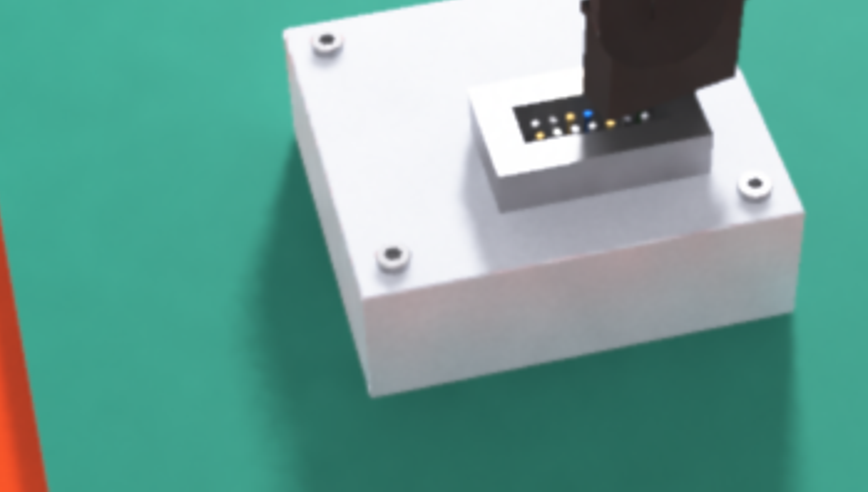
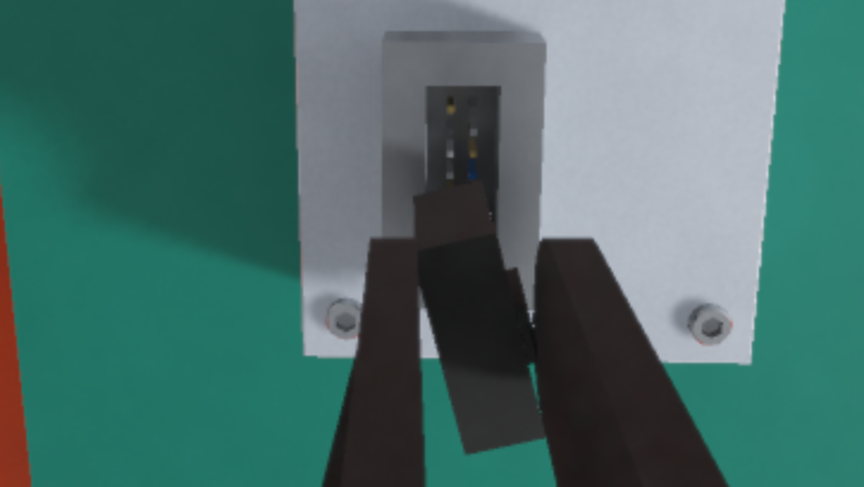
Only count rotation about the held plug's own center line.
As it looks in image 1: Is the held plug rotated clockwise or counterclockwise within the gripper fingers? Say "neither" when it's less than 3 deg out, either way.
Counterclockwise

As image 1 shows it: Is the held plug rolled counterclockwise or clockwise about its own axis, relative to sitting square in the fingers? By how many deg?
Counterclockwise, 14 deg

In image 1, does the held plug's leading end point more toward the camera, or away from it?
Away

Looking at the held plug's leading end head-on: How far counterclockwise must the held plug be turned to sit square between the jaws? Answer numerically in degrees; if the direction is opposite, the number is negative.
14
